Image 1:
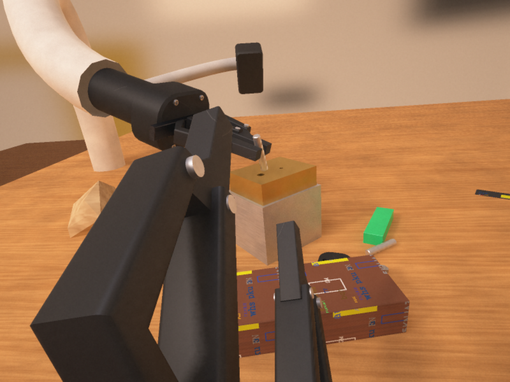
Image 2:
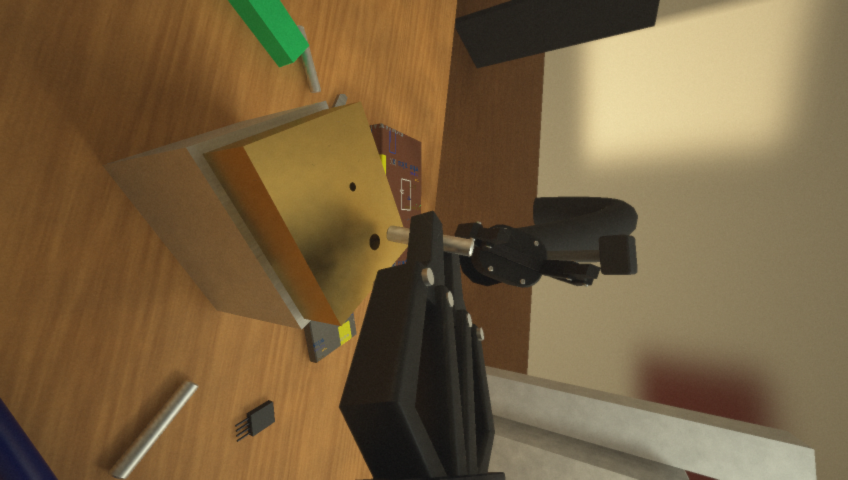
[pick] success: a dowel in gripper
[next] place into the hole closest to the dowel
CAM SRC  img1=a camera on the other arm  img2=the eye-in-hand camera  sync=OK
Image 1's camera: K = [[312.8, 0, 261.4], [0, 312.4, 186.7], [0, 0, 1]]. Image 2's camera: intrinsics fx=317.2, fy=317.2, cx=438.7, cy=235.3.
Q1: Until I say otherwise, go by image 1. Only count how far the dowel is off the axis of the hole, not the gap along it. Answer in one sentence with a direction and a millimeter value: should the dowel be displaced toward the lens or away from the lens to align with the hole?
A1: It should be displaced 2.0 mm away from the lens.
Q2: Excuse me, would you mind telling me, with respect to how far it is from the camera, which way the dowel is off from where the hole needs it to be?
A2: Too near the camera
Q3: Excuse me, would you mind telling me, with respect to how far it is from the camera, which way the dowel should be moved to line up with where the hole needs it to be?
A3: Farther from the camera
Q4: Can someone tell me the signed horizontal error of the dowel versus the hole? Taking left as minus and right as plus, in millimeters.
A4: +3.8 mm
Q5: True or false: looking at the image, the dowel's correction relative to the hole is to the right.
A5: False
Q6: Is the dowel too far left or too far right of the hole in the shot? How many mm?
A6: Right, 3.8 mm
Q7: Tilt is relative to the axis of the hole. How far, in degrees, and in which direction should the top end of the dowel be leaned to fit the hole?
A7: 8° to the right
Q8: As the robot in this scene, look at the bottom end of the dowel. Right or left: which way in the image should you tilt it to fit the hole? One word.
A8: left
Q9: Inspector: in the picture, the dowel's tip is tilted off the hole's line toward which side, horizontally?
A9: Right
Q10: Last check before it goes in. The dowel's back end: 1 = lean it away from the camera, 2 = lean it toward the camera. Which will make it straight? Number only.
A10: 1
